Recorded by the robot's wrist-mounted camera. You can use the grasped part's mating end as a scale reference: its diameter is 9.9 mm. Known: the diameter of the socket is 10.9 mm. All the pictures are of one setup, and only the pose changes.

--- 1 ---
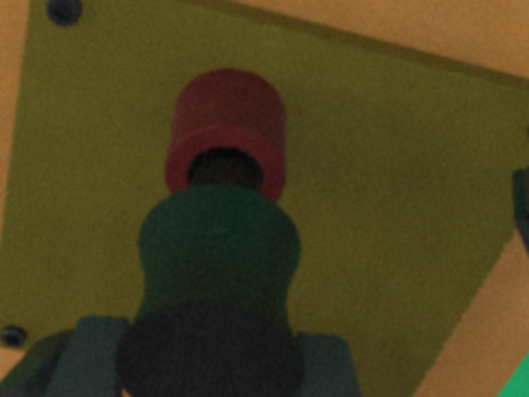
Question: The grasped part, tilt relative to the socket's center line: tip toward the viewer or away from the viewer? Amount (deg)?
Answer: 0°
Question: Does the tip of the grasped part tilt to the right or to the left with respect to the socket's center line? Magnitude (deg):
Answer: 0°
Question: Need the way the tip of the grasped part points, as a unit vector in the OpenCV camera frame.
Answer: [0.06, -0.64, 0.77]

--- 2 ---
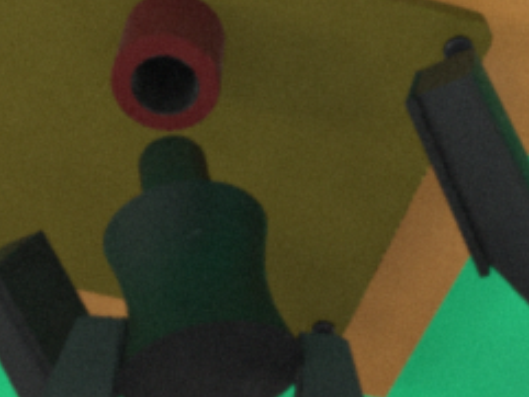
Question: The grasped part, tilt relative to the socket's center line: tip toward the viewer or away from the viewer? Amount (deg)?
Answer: 7° toward
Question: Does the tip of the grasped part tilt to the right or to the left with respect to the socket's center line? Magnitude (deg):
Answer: 14° left
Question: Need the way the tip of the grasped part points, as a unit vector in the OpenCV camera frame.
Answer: [-0.16, -0.75, 0.64]

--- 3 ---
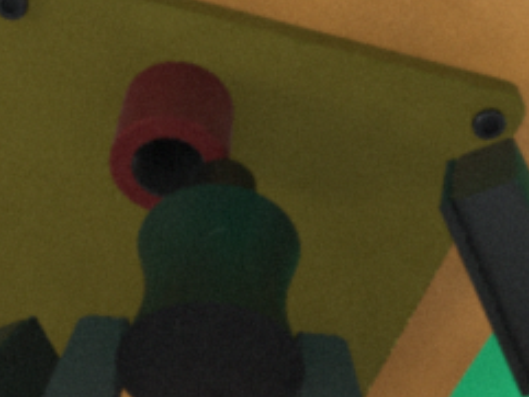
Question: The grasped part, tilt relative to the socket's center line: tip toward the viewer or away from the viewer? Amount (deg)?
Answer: 0°
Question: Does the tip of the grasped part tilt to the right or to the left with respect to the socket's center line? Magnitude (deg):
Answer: 0°
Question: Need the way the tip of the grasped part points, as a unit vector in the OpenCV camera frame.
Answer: [0.06, -0.64, 0.77]

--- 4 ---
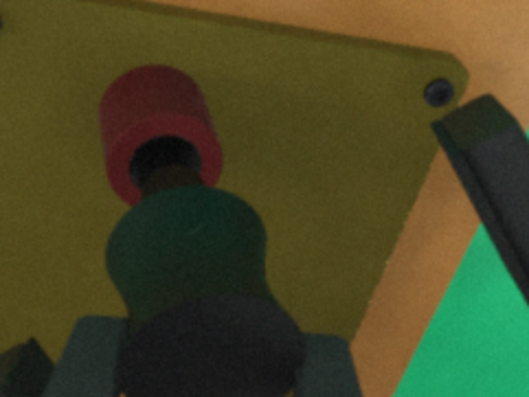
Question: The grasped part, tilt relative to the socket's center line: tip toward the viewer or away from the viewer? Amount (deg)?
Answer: 0°
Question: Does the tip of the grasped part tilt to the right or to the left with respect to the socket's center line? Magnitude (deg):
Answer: 0°
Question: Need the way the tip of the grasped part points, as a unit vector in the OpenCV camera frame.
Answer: [-0.16, -0.60, 0.79]

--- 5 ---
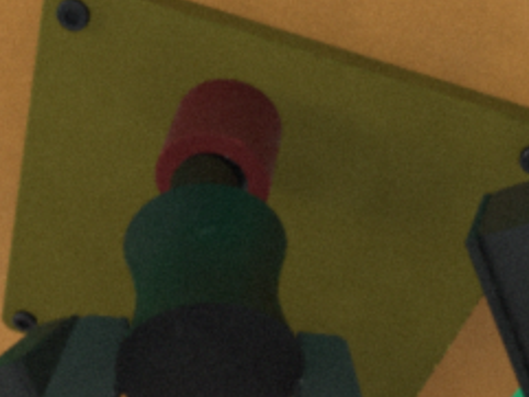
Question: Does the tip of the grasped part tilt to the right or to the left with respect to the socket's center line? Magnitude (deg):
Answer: 11° left
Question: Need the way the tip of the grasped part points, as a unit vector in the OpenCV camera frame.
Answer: [-0.03, -0.65, 0.76]
